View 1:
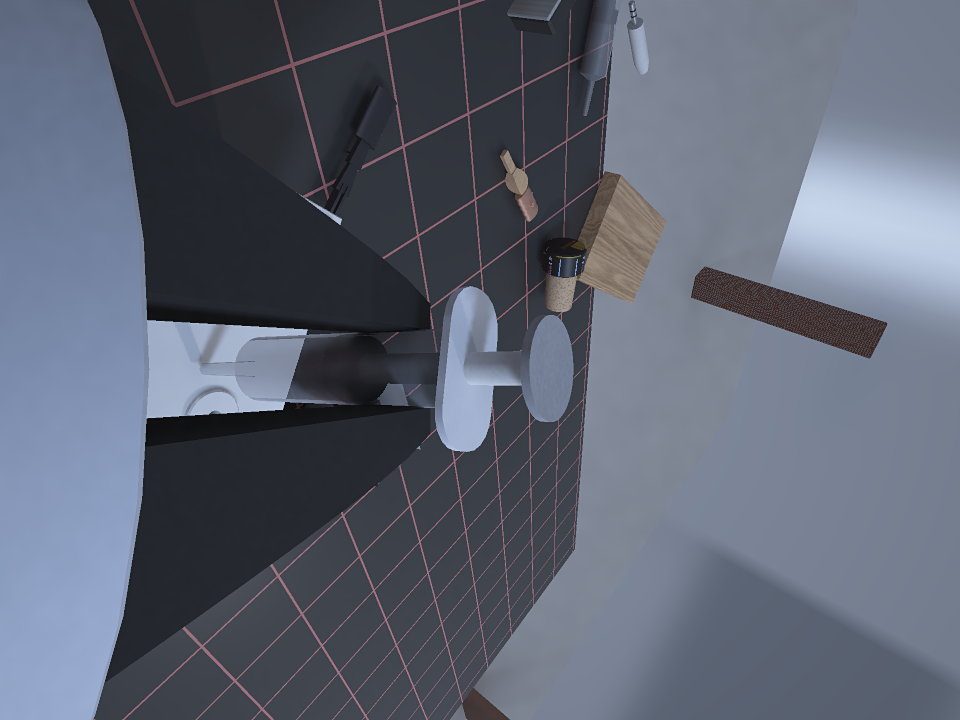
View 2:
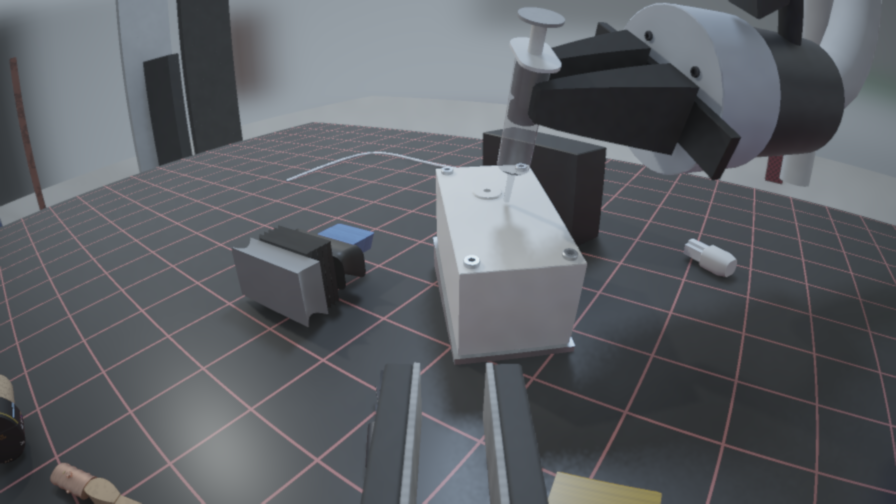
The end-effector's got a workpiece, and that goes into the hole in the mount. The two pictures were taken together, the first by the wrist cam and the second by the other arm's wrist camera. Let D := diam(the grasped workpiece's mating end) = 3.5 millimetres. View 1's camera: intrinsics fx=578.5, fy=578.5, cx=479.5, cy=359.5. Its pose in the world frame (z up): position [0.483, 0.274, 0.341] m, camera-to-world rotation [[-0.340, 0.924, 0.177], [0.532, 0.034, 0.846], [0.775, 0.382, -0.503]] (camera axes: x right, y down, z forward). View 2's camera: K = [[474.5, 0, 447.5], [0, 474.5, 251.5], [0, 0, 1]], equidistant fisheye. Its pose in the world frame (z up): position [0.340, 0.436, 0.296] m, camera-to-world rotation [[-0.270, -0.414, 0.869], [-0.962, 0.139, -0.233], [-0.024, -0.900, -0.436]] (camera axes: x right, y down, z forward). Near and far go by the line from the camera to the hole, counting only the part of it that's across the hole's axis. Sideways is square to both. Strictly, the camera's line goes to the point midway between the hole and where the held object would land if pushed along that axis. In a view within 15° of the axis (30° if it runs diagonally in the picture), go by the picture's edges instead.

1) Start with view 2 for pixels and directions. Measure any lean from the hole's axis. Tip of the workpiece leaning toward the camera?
No
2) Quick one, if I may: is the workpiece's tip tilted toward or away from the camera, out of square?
Away
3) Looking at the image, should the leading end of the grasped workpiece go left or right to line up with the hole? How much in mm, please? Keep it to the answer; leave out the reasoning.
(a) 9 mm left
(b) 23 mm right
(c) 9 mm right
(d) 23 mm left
a
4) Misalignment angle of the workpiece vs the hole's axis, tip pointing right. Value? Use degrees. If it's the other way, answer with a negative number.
-5
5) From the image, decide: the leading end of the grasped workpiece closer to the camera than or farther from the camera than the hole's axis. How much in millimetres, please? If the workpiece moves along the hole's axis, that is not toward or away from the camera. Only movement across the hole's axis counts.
closer, 10 mm
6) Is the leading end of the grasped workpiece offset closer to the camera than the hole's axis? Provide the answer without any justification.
yes
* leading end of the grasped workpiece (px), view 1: [205, 369]
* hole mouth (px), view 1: [214, 418]
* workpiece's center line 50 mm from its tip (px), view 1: [363, 368]
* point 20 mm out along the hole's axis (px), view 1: [266, 441]
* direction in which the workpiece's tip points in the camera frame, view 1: [-0.86, 0.01, 0.52]
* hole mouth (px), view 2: [487, 190]
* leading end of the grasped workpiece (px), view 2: [506, 200]
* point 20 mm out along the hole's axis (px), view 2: [488, 152]
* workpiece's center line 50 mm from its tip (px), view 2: [524, 107]
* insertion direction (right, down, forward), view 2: [0.00, 0.81, 0.58]
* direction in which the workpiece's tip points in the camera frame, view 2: [-0.07, 0.66, 0.75]
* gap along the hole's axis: 0 mm
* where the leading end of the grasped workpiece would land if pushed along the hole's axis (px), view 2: [506, 201]
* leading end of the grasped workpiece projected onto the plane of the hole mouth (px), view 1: [203, 368]
